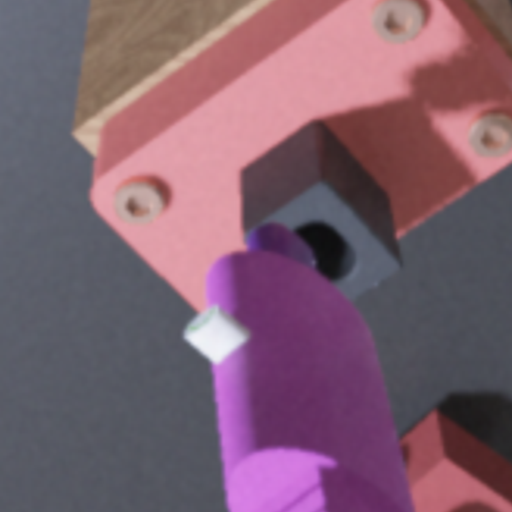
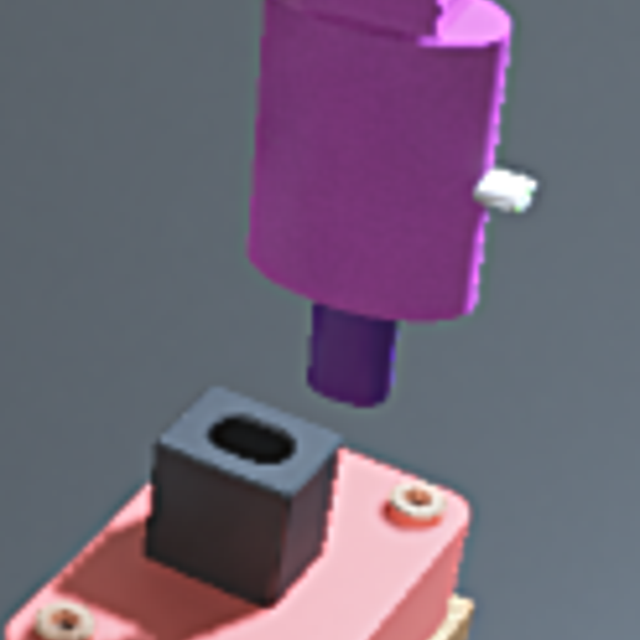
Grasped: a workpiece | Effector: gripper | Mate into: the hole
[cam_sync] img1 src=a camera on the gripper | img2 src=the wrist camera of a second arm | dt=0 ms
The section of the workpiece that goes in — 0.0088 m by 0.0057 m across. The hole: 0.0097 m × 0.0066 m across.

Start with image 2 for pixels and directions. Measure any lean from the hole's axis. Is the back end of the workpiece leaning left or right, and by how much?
Left, 3.1°

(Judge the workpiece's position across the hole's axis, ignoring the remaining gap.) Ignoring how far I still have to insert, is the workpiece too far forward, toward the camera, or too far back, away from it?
It's too far forward.

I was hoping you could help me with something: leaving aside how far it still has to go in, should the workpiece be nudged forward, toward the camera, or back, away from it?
back

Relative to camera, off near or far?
Near

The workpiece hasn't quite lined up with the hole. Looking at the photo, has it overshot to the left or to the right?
It has overshot to the right.
